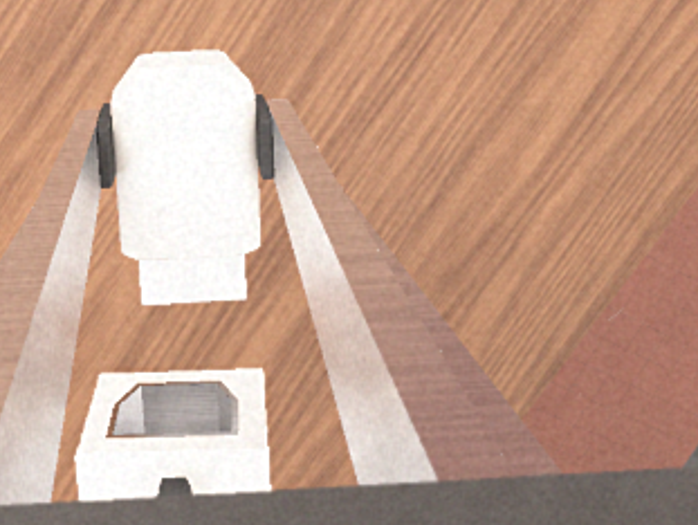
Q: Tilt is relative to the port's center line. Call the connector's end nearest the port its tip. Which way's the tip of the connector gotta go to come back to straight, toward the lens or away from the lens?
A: Toward
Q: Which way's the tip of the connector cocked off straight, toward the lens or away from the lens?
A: Away
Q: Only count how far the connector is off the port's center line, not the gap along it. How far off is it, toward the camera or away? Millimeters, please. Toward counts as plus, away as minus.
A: -21.2 mm
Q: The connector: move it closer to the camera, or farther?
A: Closer
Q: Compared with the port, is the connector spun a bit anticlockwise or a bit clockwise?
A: anticlockwise
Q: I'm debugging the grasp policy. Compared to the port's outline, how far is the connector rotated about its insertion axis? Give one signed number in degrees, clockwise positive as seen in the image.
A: -4°
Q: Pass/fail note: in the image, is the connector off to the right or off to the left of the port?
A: Off to the right
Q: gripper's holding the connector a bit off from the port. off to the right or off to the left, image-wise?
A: to the right
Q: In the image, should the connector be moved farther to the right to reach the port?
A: No
